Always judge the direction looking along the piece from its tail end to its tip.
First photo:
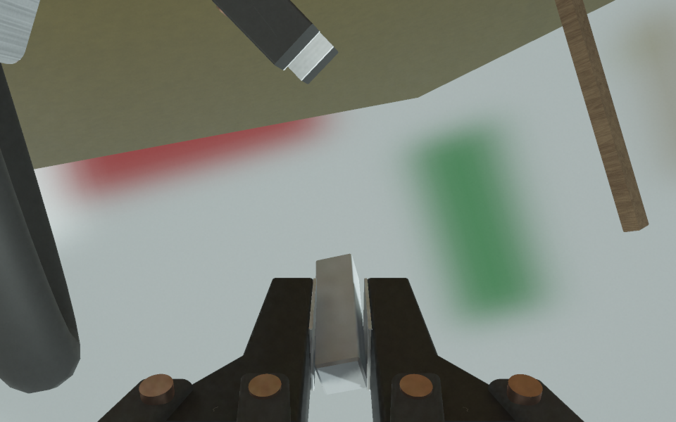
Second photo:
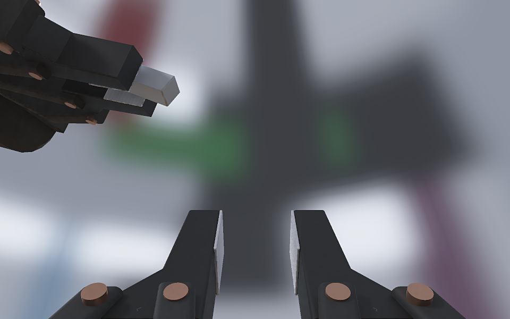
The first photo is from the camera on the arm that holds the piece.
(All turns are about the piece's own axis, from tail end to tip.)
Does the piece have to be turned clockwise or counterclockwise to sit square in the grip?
Clockwise
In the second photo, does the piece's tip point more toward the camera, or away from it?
Toward
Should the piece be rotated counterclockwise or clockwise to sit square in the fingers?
Clockwise
